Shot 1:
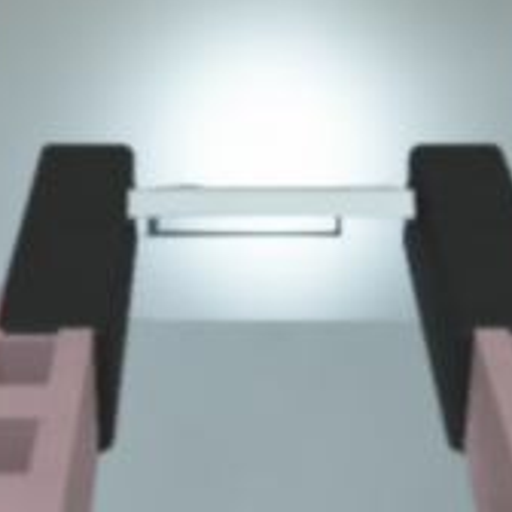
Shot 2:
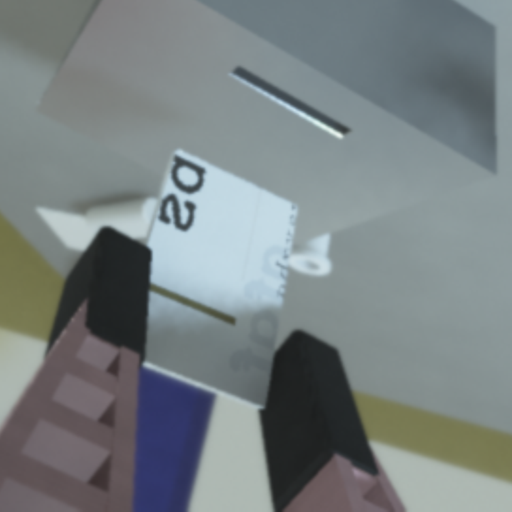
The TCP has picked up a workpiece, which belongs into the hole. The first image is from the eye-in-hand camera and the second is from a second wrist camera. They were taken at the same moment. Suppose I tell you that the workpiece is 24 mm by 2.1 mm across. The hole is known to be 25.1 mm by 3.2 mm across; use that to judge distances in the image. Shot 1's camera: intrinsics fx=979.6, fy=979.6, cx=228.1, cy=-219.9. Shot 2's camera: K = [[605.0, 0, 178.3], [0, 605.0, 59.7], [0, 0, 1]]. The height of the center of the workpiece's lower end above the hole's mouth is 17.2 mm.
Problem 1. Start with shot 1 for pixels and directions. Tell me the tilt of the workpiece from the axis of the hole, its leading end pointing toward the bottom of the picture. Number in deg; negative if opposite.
0

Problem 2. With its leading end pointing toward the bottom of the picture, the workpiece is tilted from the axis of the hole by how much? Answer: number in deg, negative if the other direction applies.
0

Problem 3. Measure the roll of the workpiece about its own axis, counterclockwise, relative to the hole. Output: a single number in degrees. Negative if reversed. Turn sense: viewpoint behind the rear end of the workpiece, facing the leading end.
0

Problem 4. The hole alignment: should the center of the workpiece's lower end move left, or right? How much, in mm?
left, 4.9 mm

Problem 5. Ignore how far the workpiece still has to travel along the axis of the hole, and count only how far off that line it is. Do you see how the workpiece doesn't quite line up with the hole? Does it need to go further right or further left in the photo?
It needs to go further left.

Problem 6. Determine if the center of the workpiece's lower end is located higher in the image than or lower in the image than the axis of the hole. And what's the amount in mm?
higher, 4.0 mm

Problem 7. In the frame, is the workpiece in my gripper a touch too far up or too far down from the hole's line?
up
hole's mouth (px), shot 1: x=243, y=222
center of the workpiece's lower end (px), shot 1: x=282, y=193
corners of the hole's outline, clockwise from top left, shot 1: x=147, y=209, x=340, y=209, x=341, y=236, x=146, y=236
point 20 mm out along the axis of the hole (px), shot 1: x=239, y=233
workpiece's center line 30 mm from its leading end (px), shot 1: x=270, y=203
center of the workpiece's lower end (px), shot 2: x=235, y=178
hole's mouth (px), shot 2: x=292, y=102
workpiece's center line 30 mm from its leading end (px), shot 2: x=192, y=366
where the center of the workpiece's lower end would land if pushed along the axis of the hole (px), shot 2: x=258, y=98
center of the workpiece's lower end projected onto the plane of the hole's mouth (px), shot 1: x=281, y=189
